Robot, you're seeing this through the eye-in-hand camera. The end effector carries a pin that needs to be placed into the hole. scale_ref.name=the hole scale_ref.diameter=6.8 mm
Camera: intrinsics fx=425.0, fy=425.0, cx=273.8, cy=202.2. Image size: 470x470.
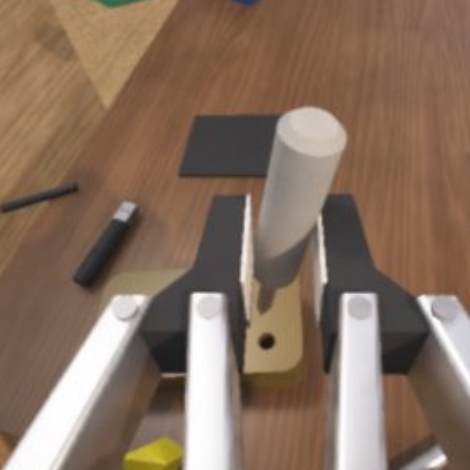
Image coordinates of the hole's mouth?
(266, 341)

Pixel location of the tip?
(261, 314)

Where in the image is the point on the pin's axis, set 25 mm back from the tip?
(272, 274)

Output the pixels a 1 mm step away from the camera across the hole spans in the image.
2.5

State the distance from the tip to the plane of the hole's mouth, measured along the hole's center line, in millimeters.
34

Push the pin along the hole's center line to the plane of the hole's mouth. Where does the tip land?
(272, 350)

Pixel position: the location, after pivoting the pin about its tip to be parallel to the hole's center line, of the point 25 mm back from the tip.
(249, 277)

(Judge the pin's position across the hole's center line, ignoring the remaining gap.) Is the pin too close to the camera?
Yes.

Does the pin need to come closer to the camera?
No.

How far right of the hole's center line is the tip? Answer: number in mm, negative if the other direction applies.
1
